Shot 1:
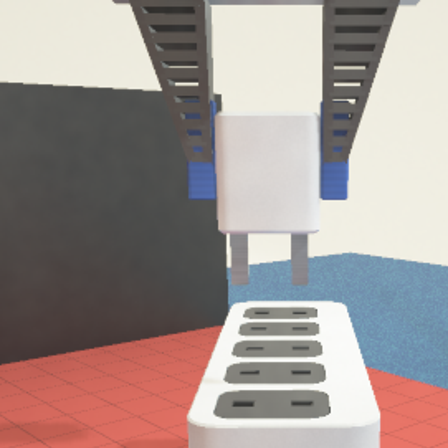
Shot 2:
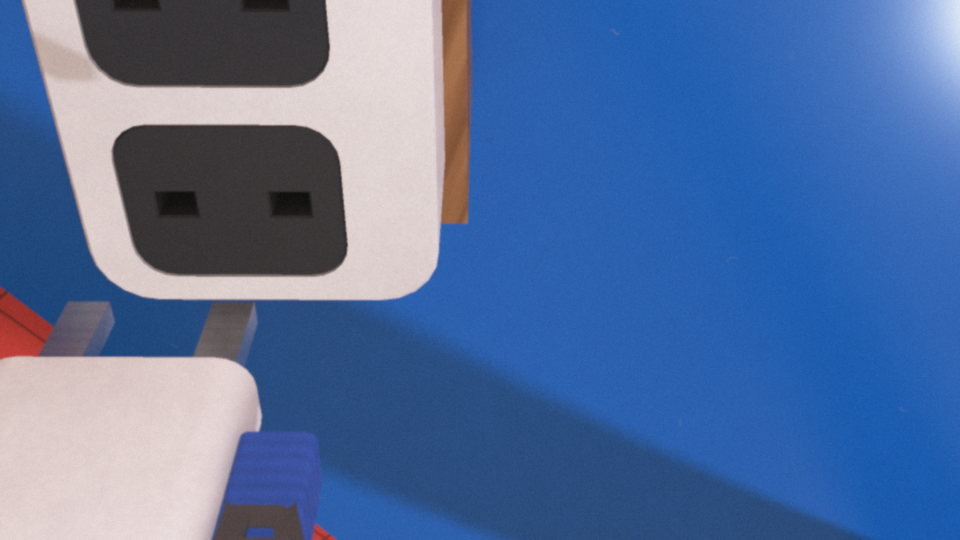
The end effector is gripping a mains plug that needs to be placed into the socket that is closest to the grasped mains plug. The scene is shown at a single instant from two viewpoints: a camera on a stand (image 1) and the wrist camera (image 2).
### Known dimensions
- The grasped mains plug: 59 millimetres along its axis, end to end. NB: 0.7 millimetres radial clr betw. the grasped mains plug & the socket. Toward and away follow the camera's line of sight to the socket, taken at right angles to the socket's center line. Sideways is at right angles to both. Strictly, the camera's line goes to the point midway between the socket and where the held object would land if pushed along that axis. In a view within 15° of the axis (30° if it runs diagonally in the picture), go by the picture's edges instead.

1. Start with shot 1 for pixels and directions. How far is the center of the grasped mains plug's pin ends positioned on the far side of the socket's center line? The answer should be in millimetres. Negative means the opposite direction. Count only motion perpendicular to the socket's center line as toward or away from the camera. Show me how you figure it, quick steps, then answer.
Shot 1: leading end at (270, 284), socket at (272, 403)
Shot 2: leading end at (164, 310), socket at (233, 204)
Let g be the gap along the axis, d the offset away from shot 1's camera, and s the offset to the right in shot 1
s ≈ -0.2 mm
In shot 1 it looks 44.0 mm out along the axis: 0.95 g + 0.32 d = 44.0
In shot 2 it looks 18.8 mm out along the axis: 0.57 g - 0.73 d - 0.37 s = 18.8
Solving: g = 43.5 mm, d = 8.3 mm
=> +8.3
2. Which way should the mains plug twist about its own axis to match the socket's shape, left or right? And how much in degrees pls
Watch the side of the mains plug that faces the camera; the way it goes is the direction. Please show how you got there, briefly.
Across its leading end, its midline runs from (231, 284) to (308, 284)
Matched to the socket, that would run from (231, 284) to (308, 284)
So it's rolled about 0°
=> 0 degrees
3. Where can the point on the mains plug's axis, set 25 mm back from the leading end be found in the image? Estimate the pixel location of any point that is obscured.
(269, 214)
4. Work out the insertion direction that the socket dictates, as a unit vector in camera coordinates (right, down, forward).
[0.00, 0.95, 0.31]
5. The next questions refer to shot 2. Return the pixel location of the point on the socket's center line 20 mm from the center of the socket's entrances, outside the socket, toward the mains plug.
(210, 264)
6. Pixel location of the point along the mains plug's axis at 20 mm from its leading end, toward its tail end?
(126, 399)
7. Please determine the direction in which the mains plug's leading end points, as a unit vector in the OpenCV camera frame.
[0.01, -0.58, 0.81]
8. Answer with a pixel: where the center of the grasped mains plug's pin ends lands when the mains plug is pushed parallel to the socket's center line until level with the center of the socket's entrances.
(224, 167)
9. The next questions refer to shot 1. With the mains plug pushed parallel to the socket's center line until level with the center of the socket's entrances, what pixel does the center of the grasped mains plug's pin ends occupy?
(271, 396)
